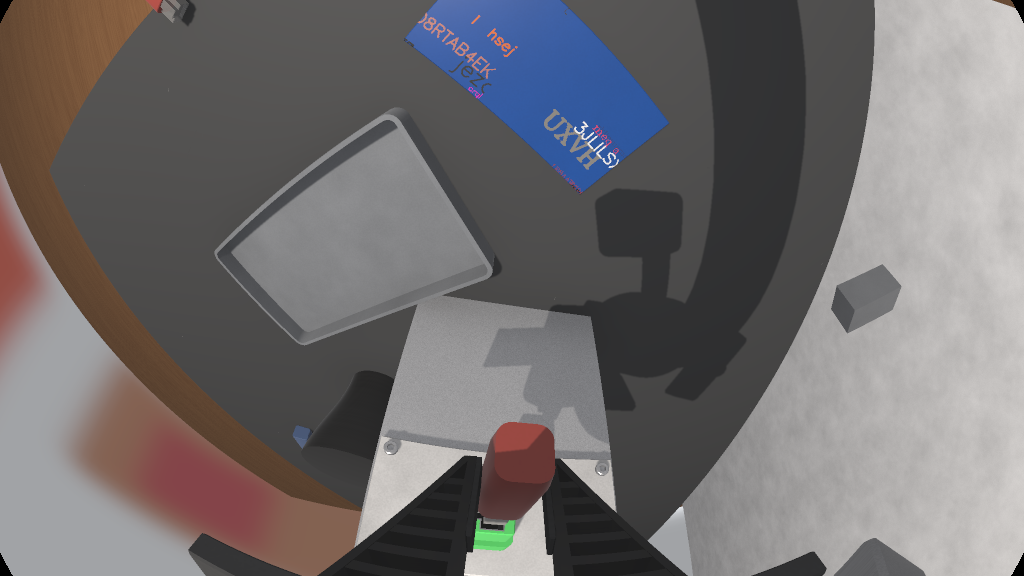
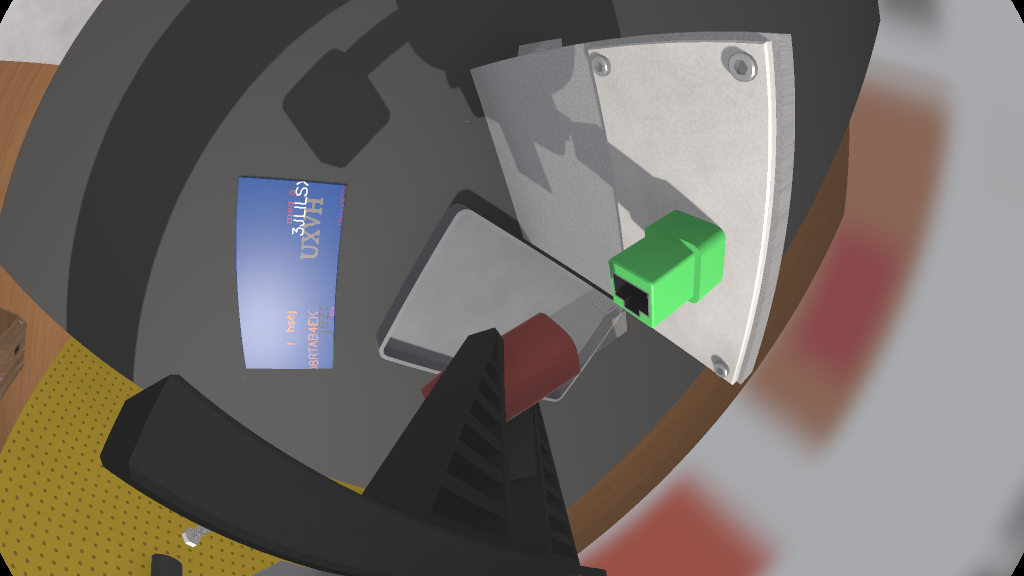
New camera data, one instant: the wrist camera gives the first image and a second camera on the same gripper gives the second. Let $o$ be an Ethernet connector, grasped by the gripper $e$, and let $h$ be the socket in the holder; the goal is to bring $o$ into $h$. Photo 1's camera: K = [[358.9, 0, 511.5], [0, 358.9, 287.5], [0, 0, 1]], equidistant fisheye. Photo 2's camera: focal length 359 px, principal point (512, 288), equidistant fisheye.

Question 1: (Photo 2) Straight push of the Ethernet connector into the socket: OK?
Yes. It's lined up and straight, so push it straight in.
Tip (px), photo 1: (495, 507)
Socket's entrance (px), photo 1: (493, 511)
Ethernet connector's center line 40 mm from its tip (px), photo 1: (519, 464)
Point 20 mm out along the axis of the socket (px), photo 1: (501, 496)
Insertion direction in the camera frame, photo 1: [-0.16, 0.74, 0.65]
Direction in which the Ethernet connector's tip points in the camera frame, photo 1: [-0.16, 0.74, 0.65]
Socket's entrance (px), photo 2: (630, 294)
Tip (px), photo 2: (610, 308)
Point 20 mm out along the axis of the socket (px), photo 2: (567, 337)
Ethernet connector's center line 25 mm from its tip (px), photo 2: (524, 365)
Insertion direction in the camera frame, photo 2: [0.84, -0.49, 0.25]
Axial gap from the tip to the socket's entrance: 7 mm
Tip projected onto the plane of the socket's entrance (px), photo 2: (630, 294)
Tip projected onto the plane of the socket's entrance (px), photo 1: (492, 511)
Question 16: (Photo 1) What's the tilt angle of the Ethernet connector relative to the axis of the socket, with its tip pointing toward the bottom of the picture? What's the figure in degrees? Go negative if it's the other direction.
0
